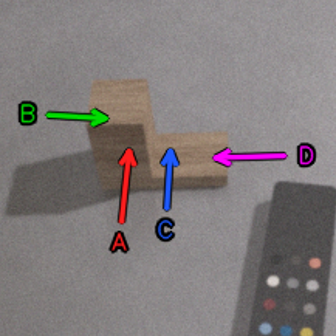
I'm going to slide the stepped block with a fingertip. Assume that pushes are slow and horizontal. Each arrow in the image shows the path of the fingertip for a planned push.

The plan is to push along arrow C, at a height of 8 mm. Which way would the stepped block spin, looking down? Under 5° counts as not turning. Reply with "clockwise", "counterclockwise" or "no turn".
counterclockwise
